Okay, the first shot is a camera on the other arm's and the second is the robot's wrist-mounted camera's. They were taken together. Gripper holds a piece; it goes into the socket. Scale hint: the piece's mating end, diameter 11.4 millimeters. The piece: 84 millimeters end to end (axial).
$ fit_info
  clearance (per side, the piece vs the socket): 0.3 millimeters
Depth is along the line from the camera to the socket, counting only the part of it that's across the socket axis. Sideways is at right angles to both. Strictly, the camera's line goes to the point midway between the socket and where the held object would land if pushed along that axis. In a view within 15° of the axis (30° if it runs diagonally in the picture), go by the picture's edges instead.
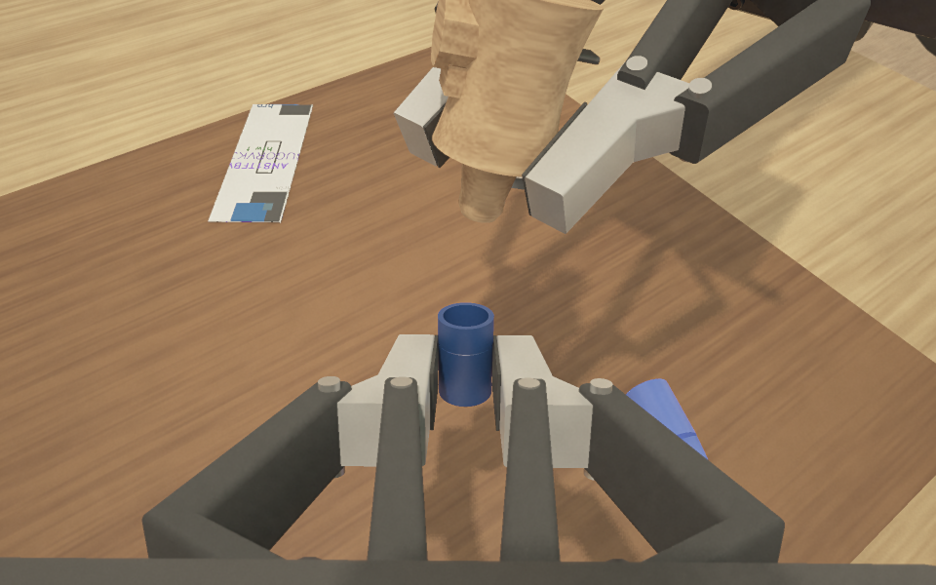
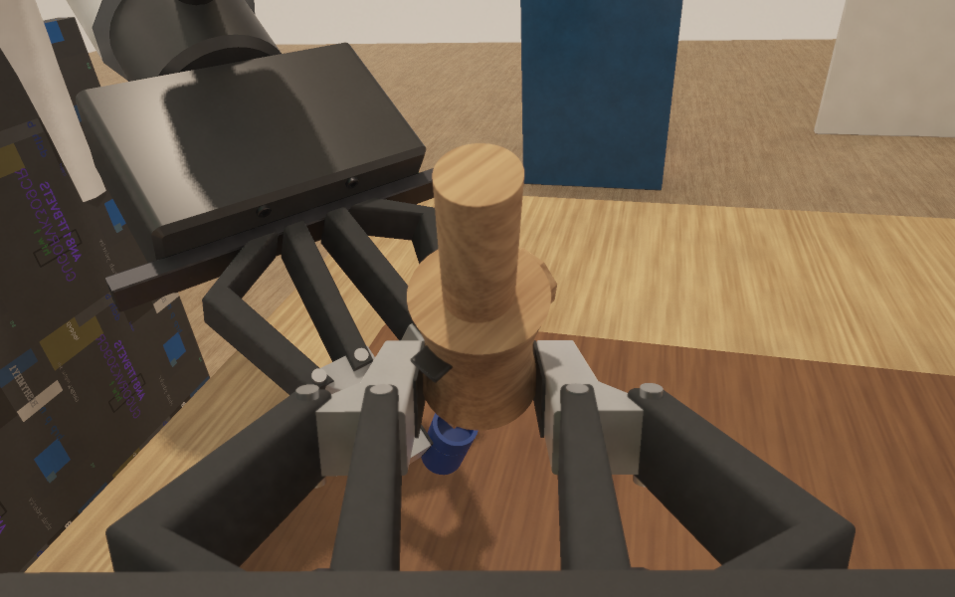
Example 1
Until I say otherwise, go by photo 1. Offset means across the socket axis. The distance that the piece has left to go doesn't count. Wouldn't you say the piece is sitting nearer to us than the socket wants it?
No
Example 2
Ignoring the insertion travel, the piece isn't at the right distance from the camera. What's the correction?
Bring it closer to the camera.
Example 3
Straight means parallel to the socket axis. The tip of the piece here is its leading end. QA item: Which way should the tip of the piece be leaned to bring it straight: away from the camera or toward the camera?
The tip should be leaned 7° toward the camera.
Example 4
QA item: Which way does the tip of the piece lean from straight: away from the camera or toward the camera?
The tip leans 7° away from the camera.
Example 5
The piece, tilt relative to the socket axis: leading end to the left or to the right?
left
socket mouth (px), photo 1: (465, 315)
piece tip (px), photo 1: (478, 214)
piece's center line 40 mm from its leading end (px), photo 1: (518, 49)
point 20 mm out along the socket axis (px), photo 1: (466, 243)
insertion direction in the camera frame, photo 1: [-0.01, 0.90, 0.44]
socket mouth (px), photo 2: (455, 423)
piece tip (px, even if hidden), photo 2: (479, 406)
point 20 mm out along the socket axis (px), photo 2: (469, 393)
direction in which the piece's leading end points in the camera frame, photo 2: [0.00, 0.59, 0.80]
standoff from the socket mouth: 25.6 mm
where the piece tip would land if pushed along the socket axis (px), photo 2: (460, 444)
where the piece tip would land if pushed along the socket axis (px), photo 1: (476, 304)
